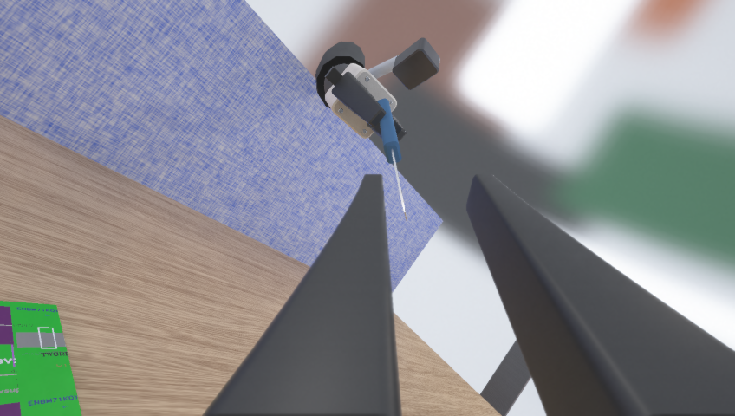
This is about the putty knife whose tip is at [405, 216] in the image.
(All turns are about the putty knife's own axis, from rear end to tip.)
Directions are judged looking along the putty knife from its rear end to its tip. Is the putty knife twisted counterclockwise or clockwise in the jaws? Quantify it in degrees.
30° counterclockwise

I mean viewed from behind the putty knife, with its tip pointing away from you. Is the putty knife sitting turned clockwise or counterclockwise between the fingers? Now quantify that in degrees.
30° counterclockwise
